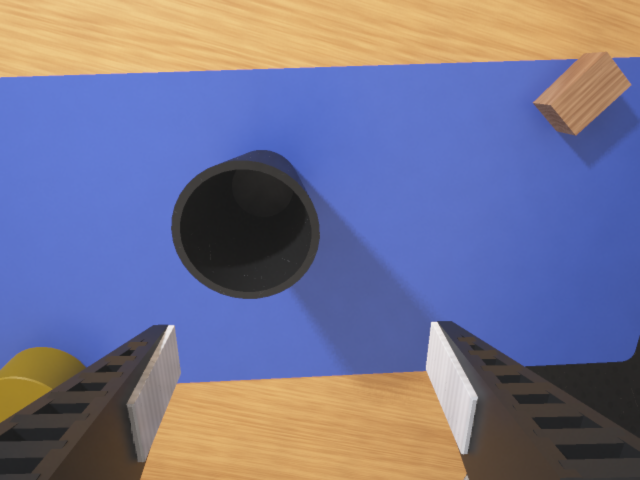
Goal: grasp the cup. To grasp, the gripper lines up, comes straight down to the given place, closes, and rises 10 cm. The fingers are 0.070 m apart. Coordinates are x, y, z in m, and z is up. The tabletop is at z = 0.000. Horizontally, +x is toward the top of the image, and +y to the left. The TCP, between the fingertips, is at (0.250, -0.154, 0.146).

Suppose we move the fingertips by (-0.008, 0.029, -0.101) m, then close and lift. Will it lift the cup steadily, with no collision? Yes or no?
Yes
